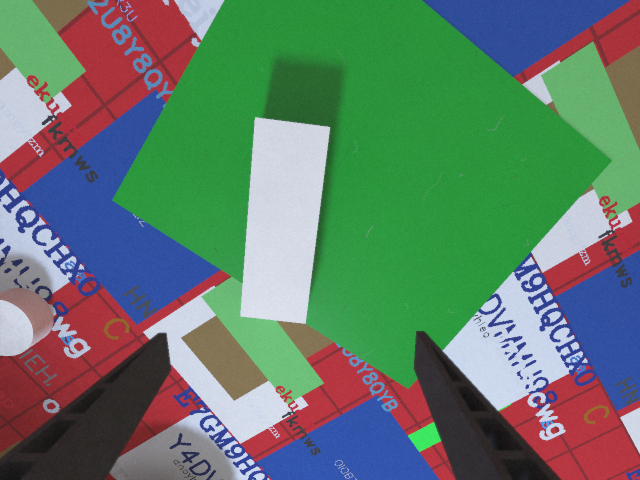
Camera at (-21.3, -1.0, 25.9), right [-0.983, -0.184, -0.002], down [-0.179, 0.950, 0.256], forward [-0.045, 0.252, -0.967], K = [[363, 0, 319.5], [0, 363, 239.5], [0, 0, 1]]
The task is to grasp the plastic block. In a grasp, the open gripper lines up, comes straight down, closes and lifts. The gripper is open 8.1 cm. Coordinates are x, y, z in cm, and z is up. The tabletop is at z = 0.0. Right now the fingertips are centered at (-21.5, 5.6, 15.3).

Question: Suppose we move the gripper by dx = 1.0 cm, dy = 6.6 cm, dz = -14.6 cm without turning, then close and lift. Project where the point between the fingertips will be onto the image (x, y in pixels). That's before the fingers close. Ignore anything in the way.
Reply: (279, 318)

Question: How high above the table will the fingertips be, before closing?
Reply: 0.7 cm

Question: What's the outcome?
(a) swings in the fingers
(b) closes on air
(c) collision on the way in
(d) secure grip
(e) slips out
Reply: e
